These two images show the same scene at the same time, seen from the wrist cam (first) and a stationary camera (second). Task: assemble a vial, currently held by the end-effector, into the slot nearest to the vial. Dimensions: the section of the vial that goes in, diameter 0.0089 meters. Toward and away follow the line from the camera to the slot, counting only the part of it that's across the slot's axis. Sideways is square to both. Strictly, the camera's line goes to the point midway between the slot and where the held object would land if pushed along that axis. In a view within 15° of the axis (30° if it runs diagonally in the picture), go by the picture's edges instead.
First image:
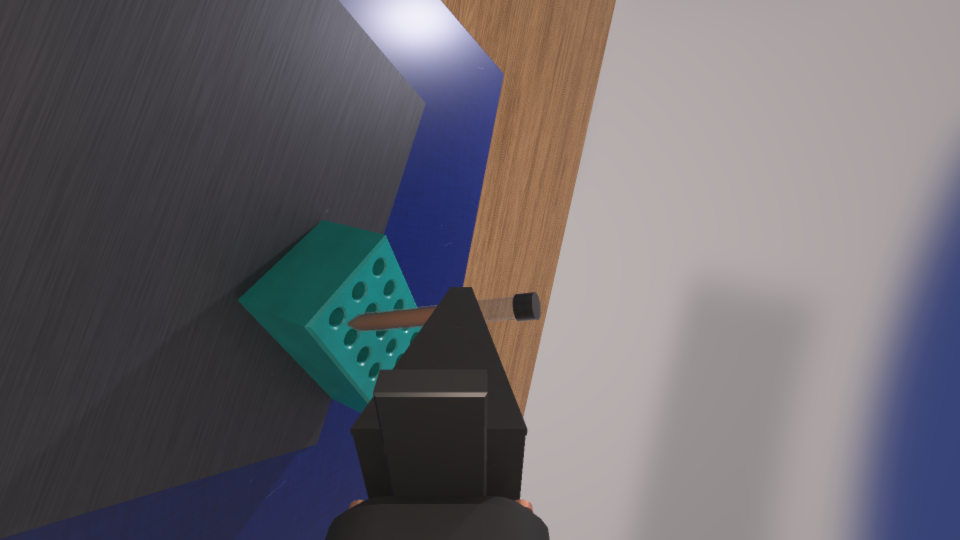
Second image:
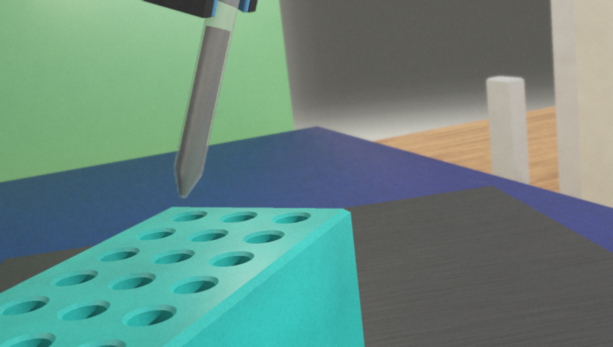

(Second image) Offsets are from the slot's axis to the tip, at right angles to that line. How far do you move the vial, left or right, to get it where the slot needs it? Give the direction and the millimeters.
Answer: 1.1 mm right
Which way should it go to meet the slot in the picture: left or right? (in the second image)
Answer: Right
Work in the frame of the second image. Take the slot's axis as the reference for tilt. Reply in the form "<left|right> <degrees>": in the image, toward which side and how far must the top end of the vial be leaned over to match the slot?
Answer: left 20
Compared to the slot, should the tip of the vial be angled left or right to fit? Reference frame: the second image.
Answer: Right.
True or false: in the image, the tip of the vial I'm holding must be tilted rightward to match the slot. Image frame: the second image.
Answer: True
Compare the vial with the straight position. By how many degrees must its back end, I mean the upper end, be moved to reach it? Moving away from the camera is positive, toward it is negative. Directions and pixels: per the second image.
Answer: -4°
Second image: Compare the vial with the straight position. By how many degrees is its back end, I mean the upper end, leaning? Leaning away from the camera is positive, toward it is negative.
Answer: +4°
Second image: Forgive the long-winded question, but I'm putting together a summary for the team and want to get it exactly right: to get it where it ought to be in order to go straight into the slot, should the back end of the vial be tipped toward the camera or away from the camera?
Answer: Toward
